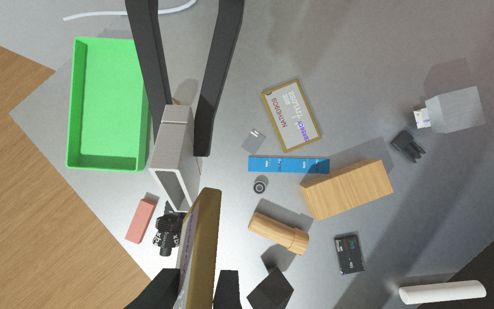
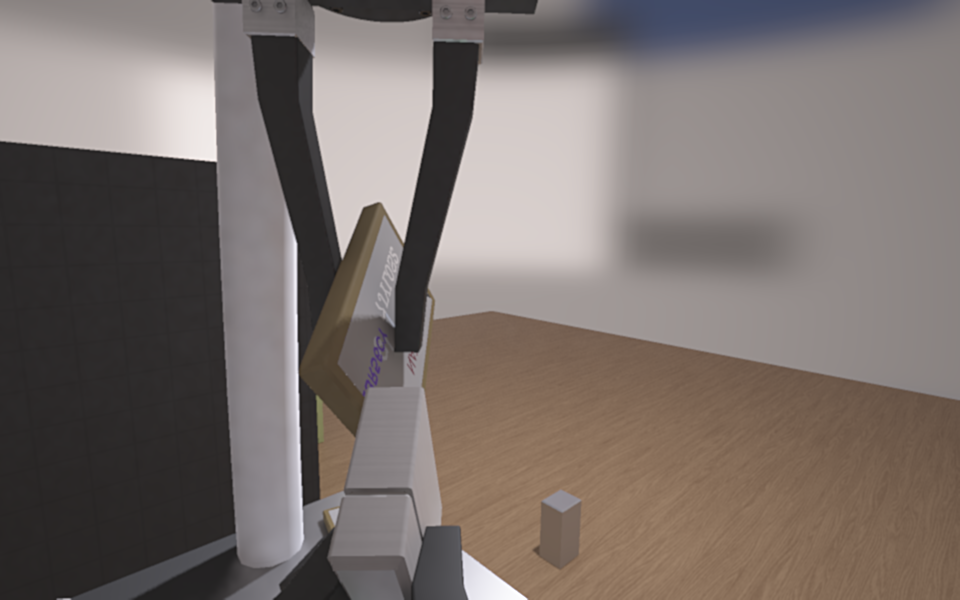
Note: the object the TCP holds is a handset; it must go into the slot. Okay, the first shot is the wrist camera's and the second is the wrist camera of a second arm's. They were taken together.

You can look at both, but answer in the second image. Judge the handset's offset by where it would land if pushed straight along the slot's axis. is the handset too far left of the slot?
yes
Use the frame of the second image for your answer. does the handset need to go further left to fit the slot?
no
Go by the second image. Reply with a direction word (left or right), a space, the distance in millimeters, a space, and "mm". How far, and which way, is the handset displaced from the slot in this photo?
left 15.3 mm
